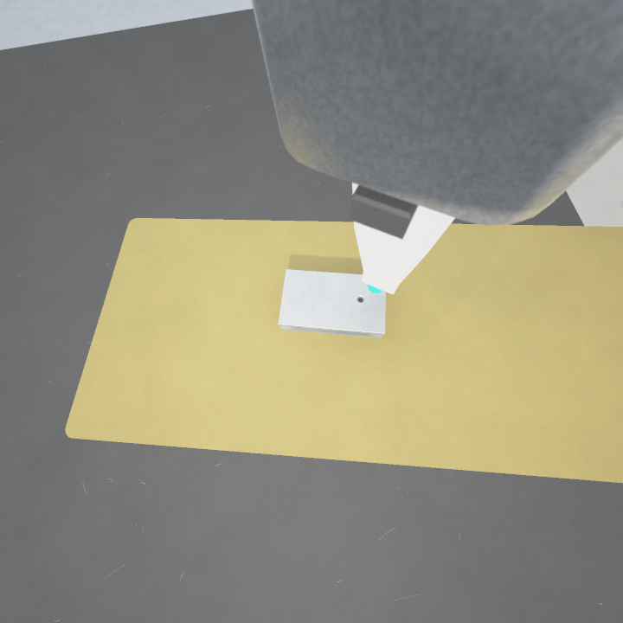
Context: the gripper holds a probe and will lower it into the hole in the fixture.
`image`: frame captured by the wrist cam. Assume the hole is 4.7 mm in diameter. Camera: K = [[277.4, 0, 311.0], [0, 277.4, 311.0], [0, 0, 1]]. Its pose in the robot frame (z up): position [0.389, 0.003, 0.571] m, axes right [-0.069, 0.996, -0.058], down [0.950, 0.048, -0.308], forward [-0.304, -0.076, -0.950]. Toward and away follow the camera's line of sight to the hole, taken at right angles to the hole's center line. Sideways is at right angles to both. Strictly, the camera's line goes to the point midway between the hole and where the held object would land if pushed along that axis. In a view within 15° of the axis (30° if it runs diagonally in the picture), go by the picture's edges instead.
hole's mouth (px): (360, 299)
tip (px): (372, 296)
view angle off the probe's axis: 21°
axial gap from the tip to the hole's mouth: 8.3 mm
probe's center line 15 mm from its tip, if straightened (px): (375, 288)
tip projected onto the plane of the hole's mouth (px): (370, 299)
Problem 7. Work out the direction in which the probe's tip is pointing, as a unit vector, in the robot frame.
[-0.02, 0.03, -1.00]
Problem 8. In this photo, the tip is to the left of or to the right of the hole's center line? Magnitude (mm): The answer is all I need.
right, 7.6 mm
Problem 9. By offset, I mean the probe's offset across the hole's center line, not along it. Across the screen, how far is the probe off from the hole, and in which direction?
7.6 mm to the right
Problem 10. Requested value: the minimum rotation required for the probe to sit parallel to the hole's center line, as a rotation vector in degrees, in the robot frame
[-2, -1, 0]
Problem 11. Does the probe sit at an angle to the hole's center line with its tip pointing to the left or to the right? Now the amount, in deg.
right, 1°
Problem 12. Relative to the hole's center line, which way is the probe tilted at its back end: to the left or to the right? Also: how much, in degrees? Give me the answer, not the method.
left, 1°
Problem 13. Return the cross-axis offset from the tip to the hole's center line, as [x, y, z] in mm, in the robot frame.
[-0.4, -7.9, 0.0]
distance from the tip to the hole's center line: 7.9 mm
